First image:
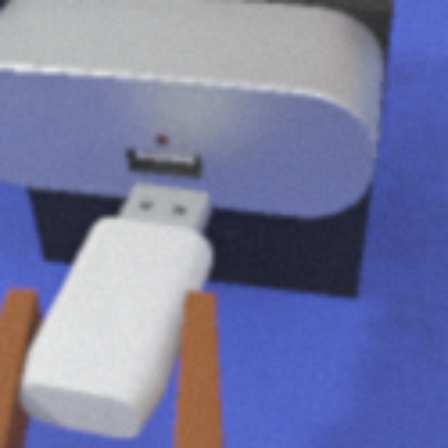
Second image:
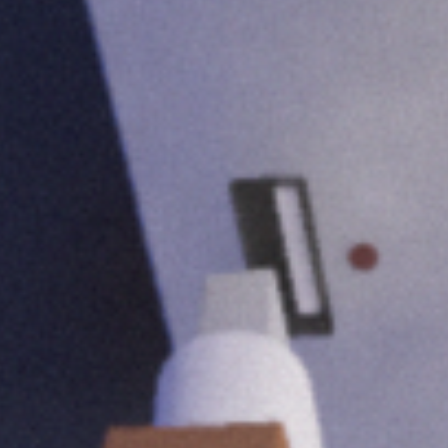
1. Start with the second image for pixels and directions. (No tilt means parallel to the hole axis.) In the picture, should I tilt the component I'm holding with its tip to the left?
No

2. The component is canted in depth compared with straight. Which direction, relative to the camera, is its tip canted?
Away from the camera

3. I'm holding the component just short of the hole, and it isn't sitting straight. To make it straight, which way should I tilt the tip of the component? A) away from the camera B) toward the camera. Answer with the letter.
B

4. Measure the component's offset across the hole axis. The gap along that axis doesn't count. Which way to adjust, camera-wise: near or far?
Near.

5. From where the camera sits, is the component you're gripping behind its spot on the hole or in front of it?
Behind

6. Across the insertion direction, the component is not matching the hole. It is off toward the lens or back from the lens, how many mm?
Back from the lens, 3.1 mm.
